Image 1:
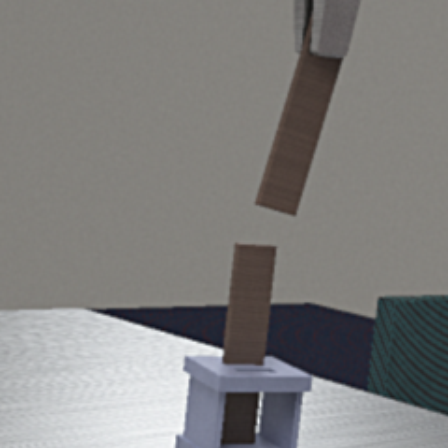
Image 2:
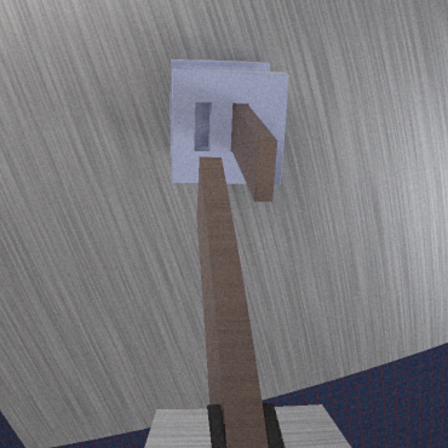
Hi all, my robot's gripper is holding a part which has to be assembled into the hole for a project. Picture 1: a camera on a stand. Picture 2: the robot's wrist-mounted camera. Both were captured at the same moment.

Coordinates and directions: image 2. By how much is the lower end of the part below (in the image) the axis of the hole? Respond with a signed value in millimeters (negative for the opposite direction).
-1
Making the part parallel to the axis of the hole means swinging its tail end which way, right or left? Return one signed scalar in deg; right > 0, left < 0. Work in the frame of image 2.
0
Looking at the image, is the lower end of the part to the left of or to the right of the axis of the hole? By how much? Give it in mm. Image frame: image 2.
left, 4 mm
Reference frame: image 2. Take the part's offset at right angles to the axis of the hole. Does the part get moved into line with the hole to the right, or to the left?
right
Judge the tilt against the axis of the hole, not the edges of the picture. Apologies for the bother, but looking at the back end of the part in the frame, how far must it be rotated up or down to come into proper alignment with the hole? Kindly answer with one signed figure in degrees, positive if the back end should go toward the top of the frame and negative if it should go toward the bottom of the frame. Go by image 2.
+11°
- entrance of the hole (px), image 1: (255,370)
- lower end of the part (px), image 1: (275,210)
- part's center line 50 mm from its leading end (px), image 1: (307,103)
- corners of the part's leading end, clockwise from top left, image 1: (254,204), (259,205), (295,216), (290,215)
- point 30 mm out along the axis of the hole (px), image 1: (262,304)
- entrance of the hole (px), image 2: (202,127)
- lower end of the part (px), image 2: (208,189)
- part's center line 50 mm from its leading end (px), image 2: (225,334)
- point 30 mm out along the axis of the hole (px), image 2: (209,147)
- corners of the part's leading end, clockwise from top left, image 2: (199,156), (221,156), (217,219), (196,219)
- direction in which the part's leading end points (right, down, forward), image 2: [0.01, -0.62, 0.79]
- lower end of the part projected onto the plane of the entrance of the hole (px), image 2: (193,125)
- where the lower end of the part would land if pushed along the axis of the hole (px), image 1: (257,372)
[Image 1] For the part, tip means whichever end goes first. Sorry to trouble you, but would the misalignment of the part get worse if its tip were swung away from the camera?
No
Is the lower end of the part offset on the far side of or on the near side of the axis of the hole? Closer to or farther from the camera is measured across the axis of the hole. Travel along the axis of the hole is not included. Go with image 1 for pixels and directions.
near side
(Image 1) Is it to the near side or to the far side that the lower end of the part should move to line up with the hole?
far side
